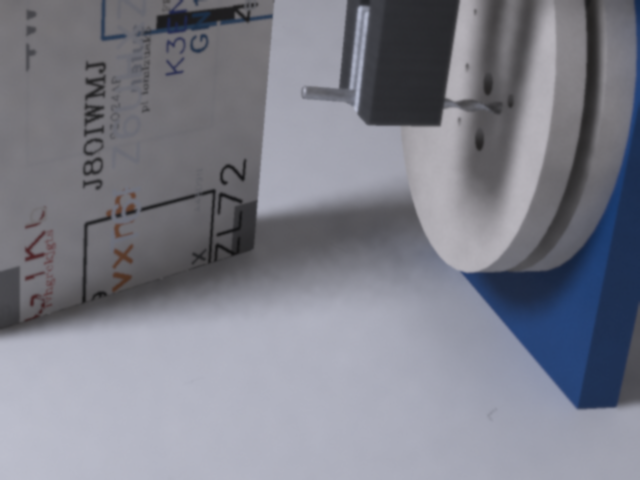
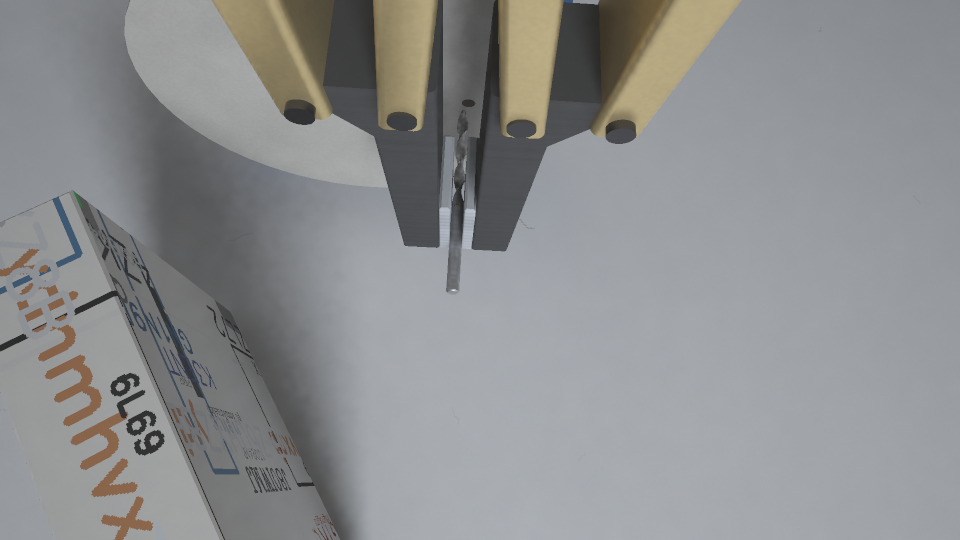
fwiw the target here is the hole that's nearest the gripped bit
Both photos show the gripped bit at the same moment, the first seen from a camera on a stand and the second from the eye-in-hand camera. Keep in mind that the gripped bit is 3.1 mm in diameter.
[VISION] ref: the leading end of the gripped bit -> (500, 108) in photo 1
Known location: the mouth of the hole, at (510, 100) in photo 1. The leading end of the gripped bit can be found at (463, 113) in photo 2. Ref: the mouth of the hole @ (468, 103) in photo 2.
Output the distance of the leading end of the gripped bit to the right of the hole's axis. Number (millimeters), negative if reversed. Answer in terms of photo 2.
-1.1

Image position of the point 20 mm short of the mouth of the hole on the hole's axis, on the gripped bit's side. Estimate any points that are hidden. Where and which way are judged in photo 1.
(432, 99)

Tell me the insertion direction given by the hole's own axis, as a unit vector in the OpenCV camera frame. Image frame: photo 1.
[0.96, -0.01, 0.27]

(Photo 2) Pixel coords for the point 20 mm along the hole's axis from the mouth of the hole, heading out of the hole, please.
(465, 172)

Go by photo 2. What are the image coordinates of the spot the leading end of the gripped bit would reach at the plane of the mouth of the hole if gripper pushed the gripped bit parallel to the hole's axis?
(463, 107)

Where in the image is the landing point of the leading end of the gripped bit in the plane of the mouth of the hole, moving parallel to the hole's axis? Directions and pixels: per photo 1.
(507, 108)

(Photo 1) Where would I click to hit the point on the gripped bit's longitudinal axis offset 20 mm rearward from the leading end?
(423, 102)

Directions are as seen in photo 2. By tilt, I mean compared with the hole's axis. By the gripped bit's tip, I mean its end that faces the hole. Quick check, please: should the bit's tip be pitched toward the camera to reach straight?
Yes

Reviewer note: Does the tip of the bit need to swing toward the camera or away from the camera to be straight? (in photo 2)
The tip needs to swing 3° toward the camera.

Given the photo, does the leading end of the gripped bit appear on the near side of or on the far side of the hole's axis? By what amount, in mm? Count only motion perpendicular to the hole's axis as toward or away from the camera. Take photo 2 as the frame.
2.2 mm to the far side

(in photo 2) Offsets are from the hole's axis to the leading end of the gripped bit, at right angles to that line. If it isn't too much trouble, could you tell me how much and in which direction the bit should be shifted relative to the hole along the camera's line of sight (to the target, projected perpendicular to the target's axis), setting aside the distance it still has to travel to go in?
2.2 mm toward the camera

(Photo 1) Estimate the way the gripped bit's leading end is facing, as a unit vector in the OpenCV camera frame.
[0.96, 0.04, 0.28]

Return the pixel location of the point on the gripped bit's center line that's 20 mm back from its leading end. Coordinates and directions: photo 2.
(459, 180)

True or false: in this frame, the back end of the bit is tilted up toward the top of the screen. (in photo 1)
True

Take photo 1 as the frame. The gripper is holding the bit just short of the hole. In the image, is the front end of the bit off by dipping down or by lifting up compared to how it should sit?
down
